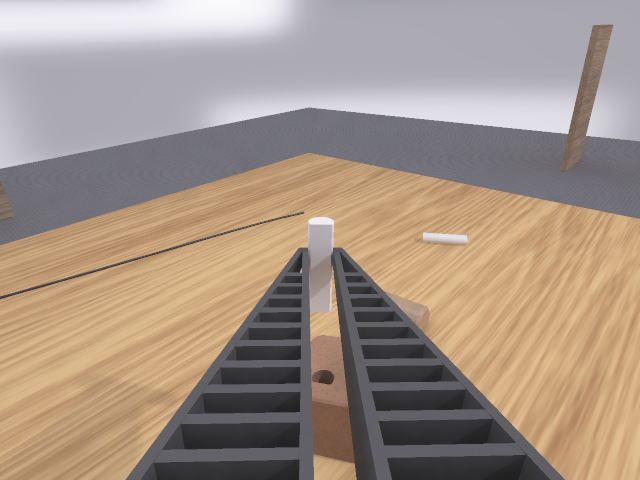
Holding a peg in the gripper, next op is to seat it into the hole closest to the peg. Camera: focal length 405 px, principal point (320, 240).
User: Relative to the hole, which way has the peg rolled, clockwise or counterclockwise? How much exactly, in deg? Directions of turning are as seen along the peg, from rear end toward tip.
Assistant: counterclockwise, 18°
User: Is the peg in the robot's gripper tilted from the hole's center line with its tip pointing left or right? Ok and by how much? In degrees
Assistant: left, 3°
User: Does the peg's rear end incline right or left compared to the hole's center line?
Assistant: right
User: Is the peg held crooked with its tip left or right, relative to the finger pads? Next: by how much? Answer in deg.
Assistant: 0°
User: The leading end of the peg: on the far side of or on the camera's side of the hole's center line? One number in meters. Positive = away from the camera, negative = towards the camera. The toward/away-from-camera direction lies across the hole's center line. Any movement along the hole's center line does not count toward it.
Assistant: 0.0001
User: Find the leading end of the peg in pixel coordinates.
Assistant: (319, 309)
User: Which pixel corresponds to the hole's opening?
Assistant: (322, 377)
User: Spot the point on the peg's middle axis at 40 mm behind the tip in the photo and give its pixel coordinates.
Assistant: (321, 226)
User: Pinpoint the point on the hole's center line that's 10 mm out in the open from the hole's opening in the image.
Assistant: (322, 362)
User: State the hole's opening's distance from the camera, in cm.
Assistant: 21.3 cm
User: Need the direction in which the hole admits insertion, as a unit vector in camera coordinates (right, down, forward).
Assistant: [0.04, 0.90, 0.44]
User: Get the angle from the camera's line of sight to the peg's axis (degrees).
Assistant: 56°
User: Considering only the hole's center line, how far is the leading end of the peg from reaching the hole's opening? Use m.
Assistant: 0.0417 m
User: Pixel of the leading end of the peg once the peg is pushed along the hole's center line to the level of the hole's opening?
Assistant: (322, 377)
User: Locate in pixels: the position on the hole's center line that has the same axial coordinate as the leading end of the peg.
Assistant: (319, 309)
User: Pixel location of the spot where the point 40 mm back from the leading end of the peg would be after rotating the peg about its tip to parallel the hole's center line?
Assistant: (315, 228)
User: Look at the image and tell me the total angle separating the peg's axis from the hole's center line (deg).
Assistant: 4°
